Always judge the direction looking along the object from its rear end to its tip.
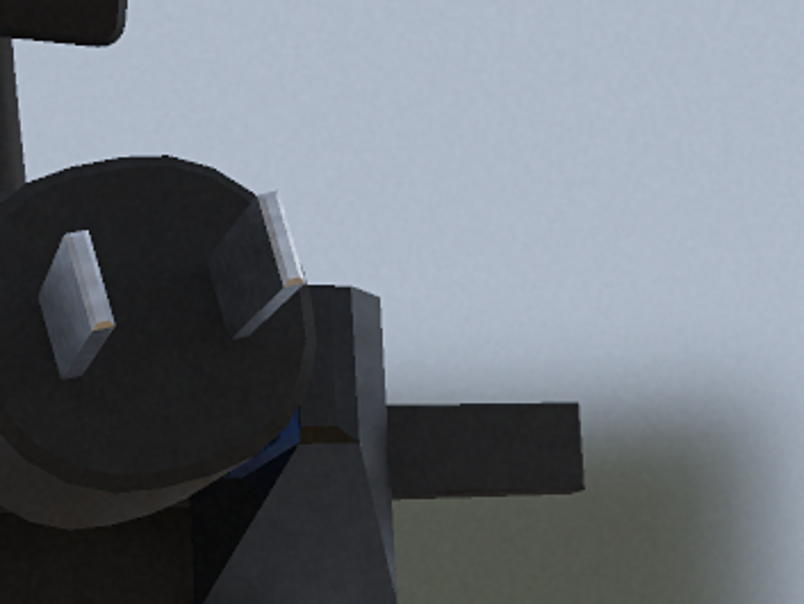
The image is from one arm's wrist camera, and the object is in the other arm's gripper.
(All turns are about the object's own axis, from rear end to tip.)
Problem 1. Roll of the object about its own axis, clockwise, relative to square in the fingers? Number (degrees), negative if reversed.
13.5
